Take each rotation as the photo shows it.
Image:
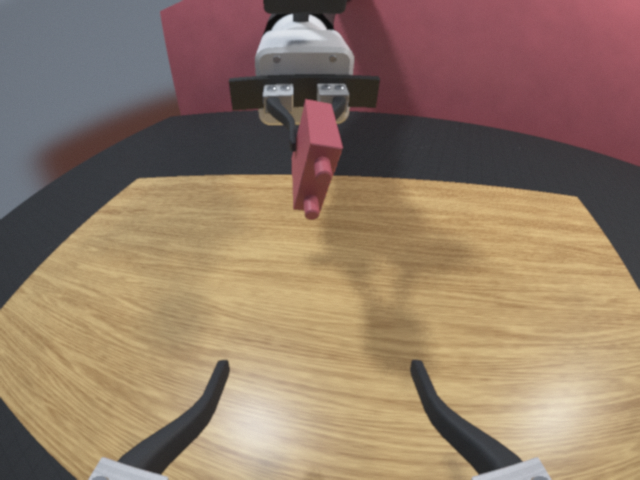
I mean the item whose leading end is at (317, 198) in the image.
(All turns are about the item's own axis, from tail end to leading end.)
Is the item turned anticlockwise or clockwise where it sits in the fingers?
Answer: Clockwise
